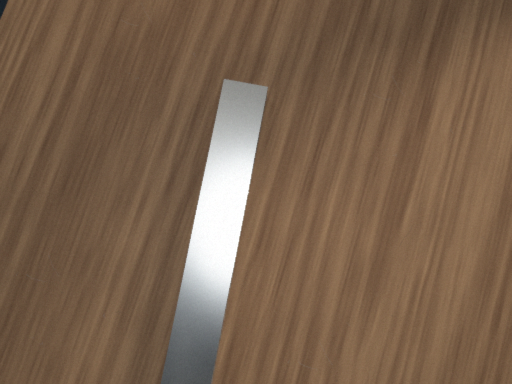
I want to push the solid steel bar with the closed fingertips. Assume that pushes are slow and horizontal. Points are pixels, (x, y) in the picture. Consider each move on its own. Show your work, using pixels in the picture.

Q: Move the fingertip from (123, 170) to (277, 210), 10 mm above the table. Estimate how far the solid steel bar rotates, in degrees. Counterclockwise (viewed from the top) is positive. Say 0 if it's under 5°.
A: Center of mass: (217, 231)
Looking along the push, its line passes 19 mm left of the center of mass.
Pushing on the left turns it clockwise.
Answer: -35

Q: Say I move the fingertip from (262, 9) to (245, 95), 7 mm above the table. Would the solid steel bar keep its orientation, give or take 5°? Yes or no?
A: Center of mass: (217, 231)
The line of the push goes through the center of mass.
That leaves almost no lever to turn it.
Answer: Yes

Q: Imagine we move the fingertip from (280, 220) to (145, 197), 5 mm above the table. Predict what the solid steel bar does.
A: Center of mass: (217, 231)
Looking along the push, its line passes 11 mm right of the center of mass.
Pushing on the right turns it counterclockwise.
Answer: It slides, and turns counterclockwise by about 40° (seen from above).

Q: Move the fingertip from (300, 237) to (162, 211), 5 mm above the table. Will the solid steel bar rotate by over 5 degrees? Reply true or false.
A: Center of mass: (217, 231)
Looking along the push, its line passes 5 mm right of the center of mass.
Pushing on the right turns it counterclockwise.
Answer: true

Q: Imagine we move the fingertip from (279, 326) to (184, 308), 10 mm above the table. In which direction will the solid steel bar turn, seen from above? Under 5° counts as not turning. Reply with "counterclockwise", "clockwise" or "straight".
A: Center of mass: (217, 231)
Looking along the push, its line passes 43 mm left of the center of mass.
Pushing on the left turns it clockwise.
Answer: clockwise

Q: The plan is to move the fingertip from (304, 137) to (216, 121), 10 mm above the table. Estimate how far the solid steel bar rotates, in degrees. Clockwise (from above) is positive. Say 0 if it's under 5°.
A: Center of mass: (217, 231)
Looking along the push, its line passes 60 mm right of the center of mass.
Pushing on the right turns it counterclockwise.
Answer: -21

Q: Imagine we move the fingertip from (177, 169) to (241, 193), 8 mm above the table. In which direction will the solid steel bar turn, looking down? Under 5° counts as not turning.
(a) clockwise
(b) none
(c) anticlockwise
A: Center of mass: (217, 231)
Looking along the push, its line passes 24 mm left of the center of mass.
Pushing on the left turns it clockwise.
Answer: a

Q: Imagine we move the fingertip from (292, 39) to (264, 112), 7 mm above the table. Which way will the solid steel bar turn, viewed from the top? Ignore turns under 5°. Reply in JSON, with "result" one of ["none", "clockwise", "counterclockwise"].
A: Center of mass: (217, 231)
The line of the push goes through the center of mass.
That leaves almost no lever to turn it.
Answer: {"result": "none"}
